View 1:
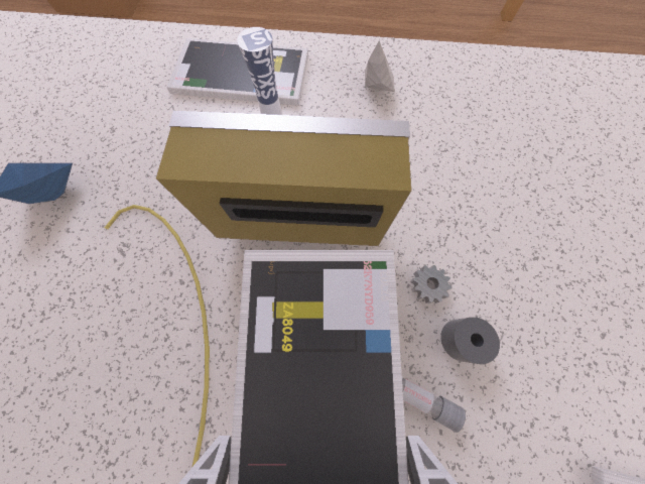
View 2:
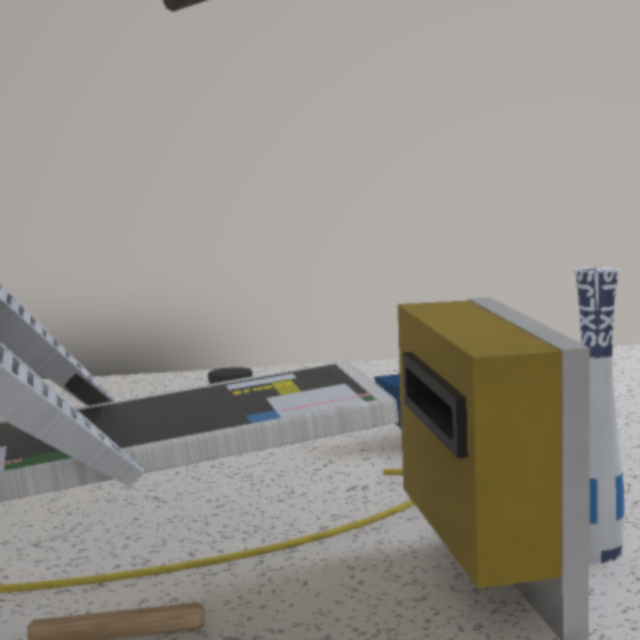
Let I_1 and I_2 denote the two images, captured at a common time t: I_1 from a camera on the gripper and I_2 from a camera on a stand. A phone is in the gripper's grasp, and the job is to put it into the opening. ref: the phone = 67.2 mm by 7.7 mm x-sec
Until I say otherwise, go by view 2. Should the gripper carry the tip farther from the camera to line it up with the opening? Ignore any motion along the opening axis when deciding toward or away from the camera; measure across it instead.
yes
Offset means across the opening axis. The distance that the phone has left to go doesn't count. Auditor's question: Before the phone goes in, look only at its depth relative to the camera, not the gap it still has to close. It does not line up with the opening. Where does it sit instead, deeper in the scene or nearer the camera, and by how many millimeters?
Nearer the camera, 12 mm
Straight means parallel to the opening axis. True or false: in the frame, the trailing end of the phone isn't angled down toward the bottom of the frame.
False
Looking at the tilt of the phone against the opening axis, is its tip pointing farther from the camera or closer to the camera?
farther
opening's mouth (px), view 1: (302, 216)
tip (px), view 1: (319, 251)
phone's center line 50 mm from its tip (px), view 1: (318, 369)
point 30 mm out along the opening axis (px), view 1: (297, 273)
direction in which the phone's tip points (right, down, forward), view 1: [0.00, -0.97, 0.24]
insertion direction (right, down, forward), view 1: [0.05, -0.94, 0.33]
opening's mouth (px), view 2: (427, 401)
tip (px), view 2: (371, 389)
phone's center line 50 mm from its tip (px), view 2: (215, 418)
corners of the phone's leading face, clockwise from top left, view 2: (346, 359), (395, 399), (399, 423), (349, 380)
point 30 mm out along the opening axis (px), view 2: (339, 408)
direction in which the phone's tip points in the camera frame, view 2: [0.92, -0.18, 0.36]
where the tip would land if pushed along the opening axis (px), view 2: (433, 384)
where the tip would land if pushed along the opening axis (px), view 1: (321, 210)
